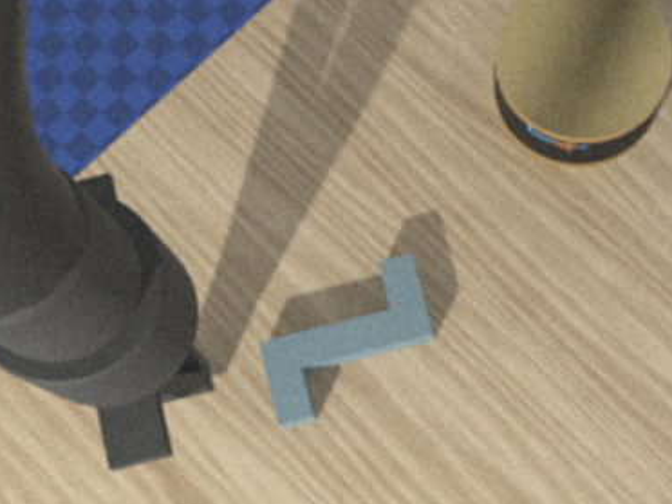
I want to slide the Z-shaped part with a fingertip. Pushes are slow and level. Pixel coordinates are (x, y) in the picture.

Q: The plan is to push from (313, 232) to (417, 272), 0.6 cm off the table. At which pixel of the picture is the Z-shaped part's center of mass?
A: (347, 341)

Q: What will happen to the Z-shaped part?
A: It slides, and turns clockwise by about 15° (seen from above).
